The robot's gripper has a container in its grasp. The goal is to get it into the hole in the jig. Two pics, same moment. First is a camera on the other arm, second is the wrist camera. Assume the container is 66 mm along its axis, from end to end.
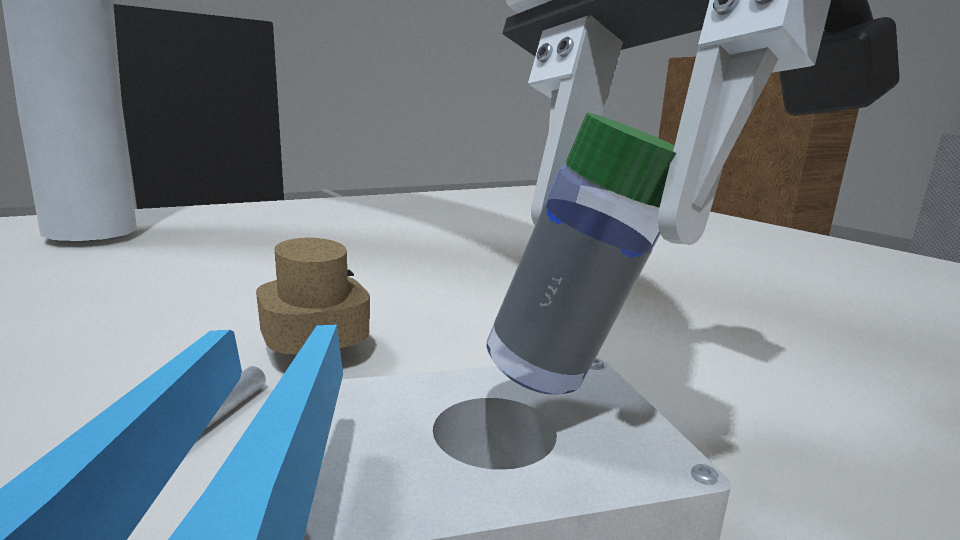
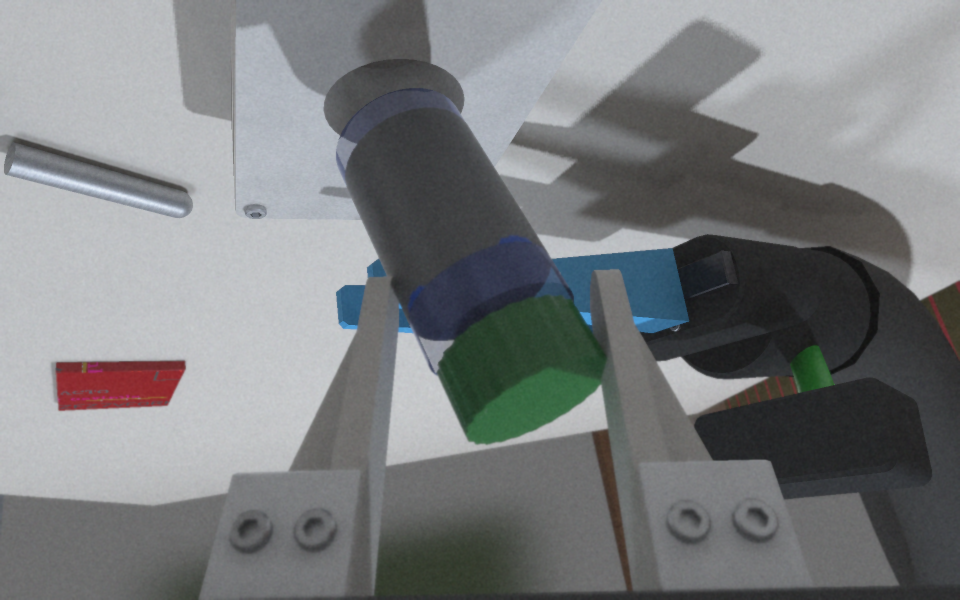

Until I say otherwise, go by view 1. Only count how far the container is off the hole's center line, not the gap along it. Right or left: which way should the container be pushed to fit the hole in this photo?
It should be pushed to the left.
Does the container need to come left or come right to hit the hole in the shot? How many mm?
Left, 8.8 mm
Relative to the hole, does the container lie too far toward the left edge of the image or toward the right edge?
It lies too far toward the right edge.
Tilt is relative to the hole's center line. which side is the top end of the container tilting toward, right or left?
right
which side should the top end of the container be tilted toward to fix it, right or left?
left
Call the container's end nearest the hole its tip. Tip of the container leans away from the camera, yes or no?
Yes
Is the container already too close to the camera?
No
